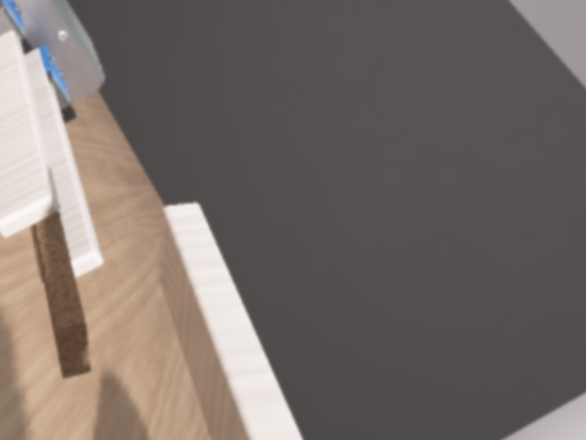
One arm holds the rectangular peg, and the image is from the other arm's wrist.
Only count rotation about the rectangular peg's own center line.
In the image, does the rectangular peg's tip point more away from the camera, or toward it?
toward
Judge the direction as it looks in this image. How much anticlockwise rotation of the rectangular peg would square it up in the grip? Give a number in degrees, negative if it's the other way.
22
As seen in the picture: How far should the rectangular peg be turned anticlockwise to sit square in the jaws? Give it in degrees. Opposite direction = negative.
22
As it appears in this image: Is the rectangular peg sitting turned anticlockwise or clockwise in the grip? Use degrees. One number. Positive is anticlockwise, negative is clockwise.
-22
